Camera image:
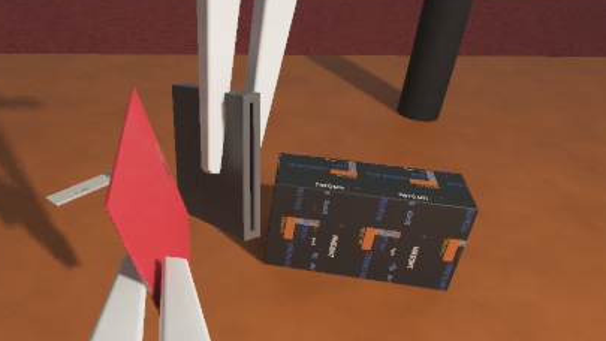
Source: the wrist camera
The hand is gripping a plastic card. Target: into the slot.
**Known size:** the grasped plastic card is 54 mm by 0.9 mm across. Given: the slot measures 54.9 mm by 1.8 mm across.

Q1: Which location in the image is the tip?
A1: x=161, y=154

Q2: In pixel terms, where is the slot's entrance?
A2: x=252, y=169

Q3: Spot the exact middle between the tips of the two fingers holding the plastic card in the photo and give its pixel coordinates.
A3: x=154, y=264

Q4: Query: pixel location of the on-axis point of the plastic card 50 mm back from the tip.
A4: x=157, y=222

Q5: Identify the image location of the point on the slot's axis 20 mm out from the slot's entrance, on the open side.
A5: x=285, y=180

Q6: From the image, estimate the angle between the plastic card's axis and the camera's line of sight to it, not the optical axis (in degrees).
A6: 23 degrees

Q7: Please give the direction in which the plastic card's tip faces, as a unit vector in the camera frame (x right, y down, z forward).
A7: [0.01, -0.50, 0.87]

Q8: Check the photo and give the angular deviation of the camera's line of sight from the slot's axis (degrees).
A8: 42 degrees

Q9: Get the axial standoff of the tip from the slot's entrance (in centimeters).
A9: 0.1 cm

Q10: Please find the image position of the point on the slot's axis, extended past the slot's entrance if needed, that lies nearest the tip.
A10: x=254, y=170

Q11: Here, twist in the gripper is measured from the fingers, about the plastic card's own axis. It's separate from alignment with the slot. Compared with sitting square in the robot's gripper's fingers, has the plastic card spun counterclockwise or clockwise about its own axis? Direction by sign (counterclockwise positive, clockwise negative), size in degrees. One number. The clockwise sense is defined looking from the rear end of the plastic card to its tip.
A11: 25

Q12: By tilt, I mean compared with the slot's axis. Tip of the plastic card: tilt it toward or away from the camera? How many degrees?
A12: Toward, 26°

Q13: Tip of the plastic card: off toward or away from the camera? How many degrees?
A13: Away, 26°

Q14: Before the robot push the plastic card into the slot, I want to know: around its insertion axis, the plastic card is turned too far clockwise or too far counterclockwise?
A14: Too far counterclockwise

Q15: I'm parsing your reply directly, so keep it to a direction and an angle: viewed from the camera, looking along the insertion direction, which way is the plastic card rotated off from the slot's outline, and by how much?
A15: counterclockwise 20°

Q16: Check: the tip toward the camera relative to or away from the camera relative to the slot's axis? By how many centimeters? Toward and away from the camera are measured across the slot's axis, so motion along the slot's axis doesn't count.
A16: toward, 4.6 cm

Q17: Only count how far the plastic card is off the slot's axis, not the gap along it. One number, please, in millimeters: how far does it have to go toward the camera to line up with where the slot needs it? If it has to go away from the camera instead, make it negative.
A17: -46 mm

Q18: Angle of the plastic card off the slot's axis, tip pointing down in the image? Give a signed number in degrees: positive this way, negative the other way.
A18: -22

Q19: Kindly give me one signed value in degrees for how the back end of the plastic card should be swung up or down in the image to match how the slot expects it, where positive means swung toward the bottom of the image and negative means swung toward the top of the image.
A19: -22°
